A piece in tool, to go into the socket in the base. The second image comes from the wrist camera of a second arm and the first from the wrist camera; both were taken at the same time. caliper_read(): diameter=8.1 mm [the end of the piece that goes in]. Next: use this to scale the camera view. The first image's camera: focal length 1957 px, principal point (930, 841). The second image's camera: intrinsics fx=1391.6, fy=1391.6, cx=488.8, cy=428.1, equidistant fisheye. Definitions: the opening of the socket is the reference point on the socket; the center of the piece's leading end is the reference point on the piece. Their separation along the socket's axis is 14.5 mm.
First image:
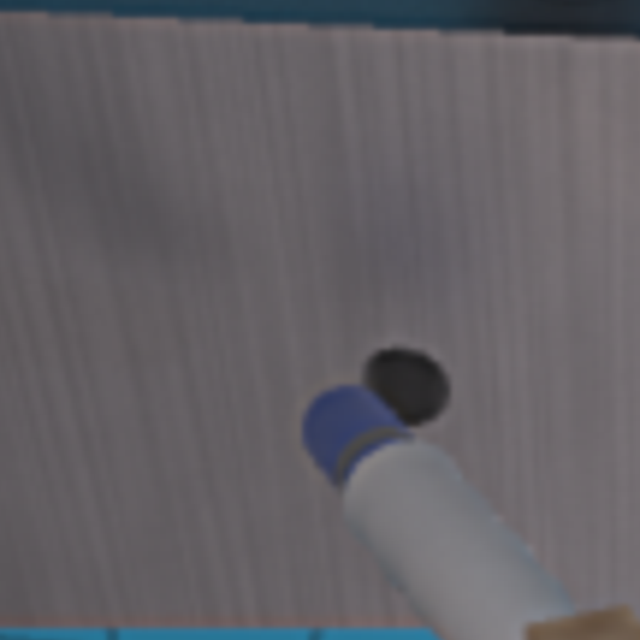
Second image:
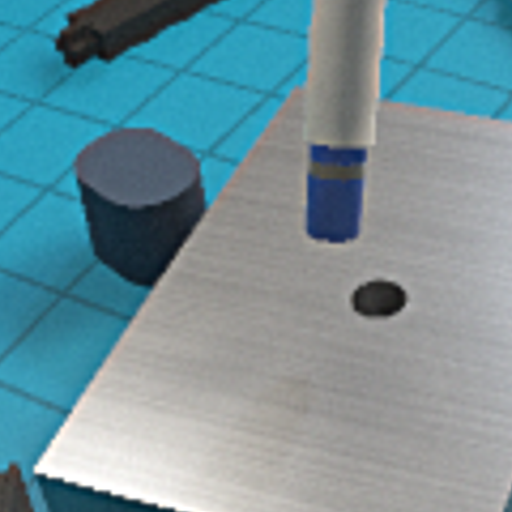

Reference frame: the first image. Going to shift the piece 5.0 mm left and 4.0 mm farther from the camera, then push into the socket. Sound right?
No. That move goes the wrong way. Tilt the piece's rear end 25 degrees left and 9 degrees farther from the camera, pivoting on its leading end. Shift the piece 5.0 mm right and 4.0 mm farther from the camera. Then push it straight in.
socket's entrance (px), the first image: (404, 387)
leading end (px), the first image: (341, 422)
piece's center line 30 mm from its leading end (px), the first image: (479, 590)
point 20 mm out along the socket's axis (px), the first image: (387, 504)
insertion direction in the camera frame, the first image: [-0.12, -0.69, 0.71]
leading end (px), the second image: (332, 236)
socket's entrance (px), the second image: (378, 299)
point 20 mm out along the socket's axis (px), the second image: (372, 195)
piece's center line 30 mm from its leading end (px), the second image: (346, 29)
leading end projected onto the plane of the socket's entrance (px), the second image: (338, 309)
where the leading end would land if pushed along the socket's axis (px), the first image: (356, 340)
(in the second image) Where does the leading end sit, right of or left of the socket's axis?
left
